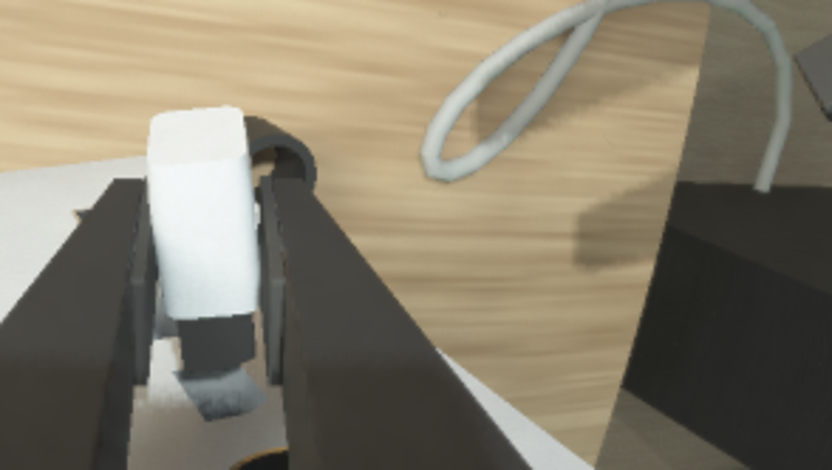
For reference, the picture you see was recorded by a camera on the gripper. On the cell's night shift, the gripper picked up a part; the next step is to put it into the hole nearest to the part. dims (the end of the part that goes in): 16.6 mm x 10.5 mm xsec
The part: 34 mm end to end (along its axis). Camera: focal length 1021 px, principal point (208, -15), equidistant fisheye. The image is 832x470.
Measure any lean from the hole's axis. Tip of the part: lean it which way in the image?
Left
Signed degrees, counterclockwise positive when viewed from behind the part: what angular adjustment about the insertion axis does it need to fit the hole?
+19.0
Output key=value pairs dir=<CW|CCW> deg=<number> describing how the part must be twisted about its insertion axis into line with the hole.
dir=CCW deg=19.0
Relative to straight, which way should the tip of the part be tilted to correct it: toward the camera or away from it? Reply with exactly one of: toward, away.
toward
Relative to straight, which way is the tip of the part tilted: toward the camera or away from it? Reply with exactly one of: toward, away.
away
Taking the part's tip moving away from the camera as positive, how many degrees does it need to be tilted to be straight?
-7.1°
